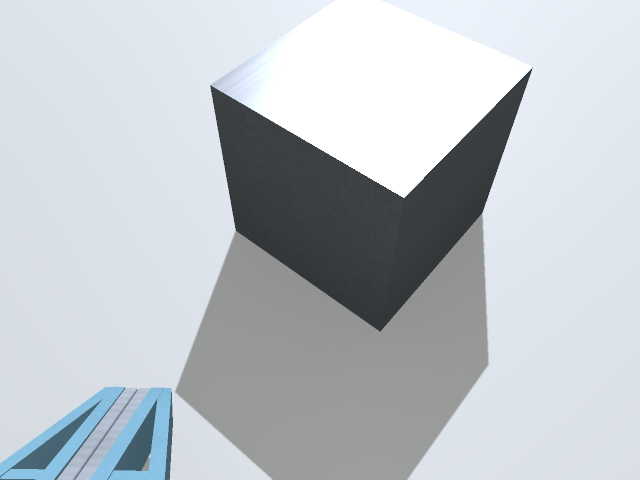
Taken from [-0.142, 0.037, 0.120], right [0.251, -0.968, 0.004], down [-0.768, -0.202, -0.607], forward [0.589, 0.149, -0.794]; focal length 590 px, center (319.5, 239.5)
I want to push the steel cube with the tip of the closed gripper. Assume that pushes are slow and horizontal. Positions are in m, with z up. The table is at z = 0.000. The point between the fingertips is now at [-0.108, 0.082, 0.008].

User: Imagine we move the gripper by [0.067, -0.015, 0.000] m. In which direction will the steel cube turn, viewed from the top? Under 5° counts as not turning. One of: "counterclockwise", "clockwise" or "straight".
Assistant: clockwise
